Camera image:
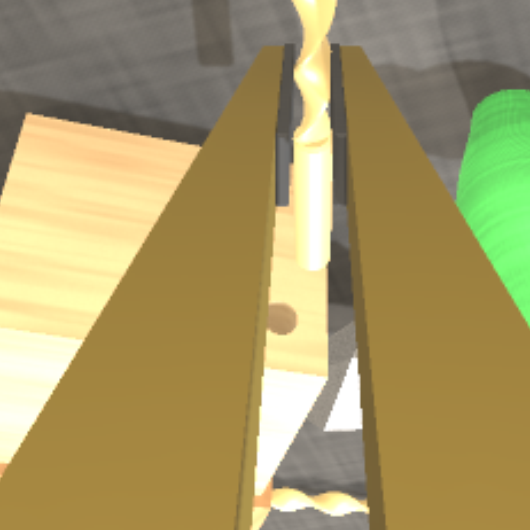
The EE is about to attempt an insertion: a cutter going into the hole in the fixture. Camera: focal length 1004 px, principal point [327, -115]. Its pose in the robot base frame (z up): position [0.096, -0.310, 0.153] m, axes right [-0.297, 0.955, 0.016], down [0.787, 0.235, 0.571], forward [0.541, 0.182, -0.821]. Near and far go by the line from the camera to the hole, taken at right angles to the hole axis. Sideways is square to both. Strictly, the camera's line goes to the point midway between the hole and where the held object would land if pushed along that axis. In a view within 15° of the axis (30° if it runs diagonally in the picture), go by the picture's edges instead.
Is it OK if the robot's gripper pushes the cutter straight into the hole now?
Not yet. Swing the cutter's back end 14 degrees right and 9 degrees away from the camera, pivoting on its leading end. Shift the cutter 1 mm away from the camera. Then guide it straight in.

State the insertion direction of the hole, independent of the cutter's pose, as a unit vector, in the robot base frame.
[1.00, 0.00, 0.00]

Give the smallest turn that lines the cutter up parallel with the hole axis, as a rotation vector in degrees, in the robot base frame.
[0, -2, -17]

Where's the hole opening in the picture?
[279, 317]

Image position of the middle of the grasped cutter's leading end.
[312, 256]

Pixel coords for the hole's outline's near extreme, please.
[272, 332]

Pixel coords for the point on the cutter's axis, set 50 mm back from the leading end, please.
[313, 62]

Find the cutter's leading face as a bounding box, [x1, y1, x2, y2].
[298, 243, 326, 269]

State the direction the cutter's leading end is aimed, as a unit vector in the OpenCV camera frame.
[-0.01, 0.80, 0.60]

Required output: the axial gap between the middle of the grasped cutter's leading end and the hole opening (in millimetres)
21 mm

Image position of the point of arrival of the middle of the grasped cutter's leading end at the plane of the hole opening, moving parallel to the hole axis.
[280, 322]
